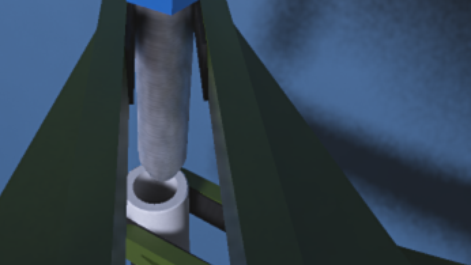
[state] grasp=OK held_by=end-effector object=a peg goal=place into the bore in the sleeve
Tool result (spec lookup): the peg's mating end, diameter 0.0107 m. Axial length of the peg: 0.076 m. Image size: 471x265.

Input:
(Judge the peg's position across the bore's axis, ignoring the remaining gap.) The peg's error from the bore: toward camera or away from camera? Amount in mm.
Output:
Toward camera, 4.5 mm.
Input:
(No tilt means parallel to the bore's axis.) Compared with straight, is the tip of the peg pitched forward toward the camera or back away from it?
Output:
The tip is pitched back away from the camera.
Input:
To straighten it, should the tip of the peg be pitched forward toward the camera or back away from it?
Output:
The tip should be pitched forward toward the camera.
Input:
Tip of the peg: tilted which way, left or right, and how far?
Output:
2° to the left
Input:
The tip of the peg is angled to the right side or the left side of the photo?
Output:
It is angled to the left side.
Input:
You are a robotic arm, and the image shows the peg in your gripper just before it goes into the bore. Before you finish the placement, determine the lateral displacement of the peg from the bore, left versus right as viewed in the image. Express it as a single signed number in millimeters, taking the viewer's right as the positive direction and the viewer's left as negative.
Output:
+2.0 mm
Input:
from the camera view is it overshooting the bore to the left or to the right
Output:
to the right
